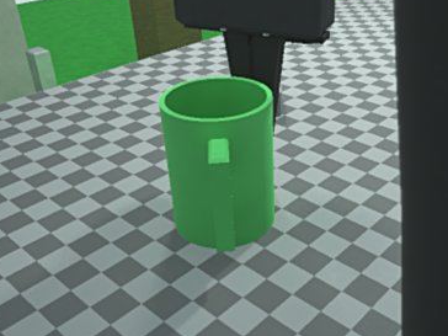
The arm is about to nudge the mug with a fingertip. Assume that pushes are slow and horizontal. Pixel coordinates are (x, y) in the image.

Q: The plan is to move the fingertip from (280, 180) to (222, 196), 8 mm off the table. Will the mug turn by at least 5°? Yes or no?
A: Yes
